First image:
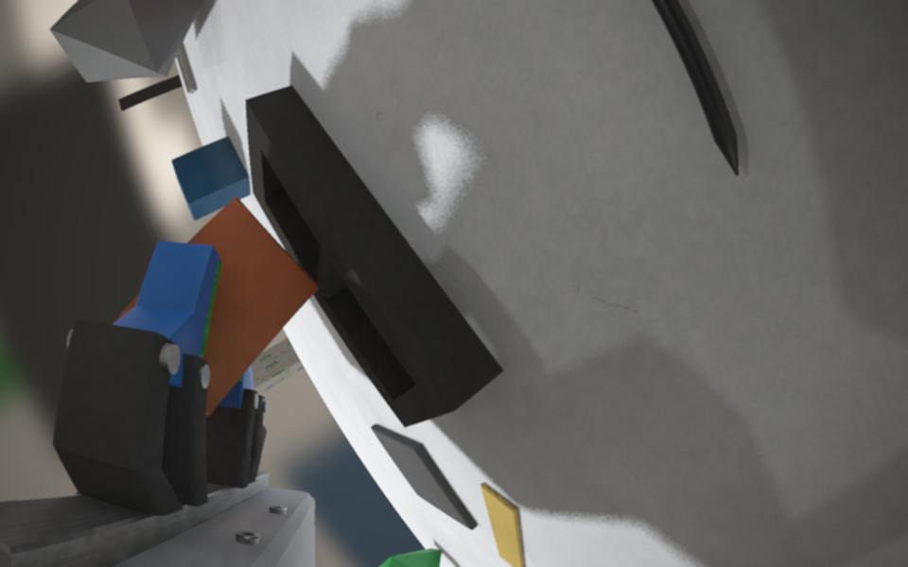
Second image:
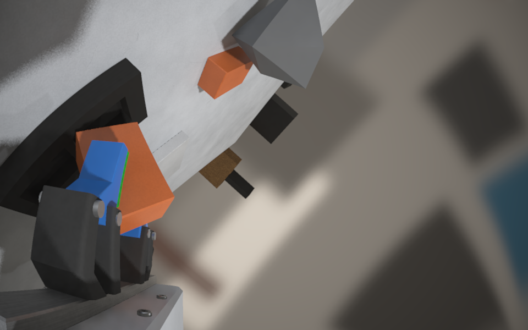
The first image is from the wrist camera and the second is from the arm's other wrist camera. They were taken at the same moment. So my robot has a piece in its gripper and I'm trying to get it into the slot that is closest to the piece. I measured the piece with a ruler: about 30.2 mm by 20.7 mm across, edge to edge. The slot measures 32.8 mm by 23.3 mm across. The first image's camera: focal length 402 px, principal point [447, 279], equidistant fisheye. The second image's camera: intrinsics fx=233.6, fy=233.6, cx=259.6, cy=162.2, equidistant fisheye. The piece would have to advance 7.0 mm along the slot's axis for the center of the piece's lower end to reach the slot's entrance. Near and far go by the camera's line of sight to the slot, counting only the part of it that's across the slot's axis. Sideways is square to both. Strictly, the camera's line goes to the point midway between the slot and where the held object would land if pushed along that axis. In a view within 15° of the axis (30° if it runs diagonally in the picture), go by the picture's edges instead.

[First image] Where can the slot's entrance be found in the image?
[287, 219]

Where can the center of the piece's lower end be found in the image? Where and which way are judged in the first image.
[271, 247]

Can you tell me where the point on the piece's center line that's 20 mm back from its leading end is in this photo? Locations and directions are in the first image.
[218, 302]

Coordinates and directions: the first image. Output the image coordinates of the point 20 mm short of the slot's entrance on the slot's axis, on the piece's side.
[220, 252]

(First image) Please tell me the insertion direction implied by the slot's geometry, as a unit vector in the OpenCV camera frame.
[0.74, -0.45, 0.50]

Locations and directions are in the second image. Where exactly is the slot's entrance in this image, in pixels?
[104, 129]

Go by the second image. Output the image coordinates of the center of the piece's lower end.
[104, 140]

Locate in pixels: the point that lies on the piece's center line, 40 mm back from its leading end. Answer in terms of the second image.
[136, 215]

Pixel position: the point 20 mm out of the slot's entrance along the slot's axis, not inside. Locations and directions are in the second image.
[127, 156]

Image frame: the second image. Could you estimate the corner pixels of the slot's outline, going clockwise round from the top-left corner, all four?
[71, 140], [125, 96], [132, 120], [88, 159]

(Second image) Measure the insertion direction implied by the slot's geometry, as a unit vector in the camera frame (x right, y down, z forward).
[-0.74, -0.67, -0.02]

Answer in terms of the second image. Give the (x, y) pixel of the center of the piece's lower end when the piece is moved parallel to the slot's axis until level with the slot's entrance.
[97, 131]

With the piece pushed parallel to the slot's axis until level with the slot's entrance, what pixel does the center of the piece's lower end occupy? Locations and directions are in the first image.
[294, 236]

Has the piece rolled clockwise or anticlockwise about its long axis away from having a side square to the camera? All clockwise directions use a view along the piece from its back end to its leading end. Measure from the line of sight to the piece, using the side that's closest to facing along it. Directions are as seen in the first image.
clockwise

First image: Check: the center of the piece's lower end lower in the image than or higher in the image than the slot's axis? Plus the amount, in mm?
lower, 4.7 mm

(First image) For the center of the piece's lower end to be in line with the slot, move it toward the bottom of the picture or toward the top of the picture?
up

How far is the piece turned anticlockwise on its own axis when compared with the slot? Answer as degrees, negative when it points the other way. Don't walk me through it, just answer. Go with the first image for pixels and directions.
-26

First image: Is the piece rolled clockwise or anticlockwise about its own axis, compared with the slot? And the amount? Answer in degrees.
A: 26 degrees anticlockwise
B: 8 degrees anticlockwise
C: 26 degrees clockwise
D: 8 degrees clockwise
C

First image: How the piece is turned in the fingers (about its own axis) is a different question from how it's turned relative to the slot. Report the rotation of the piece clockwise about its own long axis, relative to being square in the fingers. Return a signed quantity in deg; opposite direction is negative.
28

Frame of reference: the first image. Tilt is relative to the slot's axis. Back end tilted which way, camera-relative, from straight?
Toward the camera.

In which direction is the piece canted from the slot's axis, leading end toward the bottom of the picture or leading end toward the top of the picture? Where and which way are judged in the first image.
up

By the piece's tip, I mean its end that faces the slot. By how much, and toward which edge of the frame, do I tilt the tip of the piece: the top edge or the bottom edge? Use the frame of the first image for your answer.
18° toward the bottom edge
